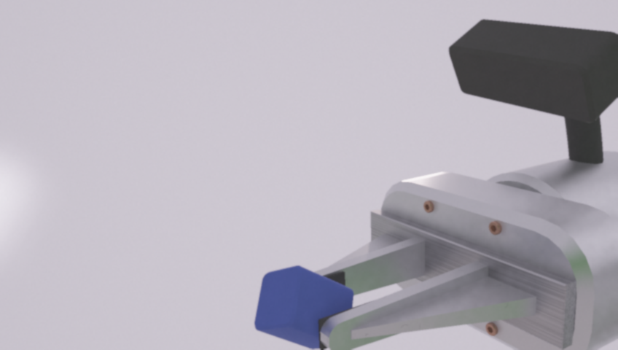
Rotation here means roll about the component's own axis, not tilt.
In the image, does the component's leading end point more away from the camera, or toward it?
toward
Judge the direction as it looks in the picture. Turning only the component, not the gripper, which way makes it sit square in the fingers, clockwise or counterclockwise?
clockwise
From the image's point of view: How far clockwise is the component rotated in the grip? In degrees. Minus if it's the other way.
-28.4
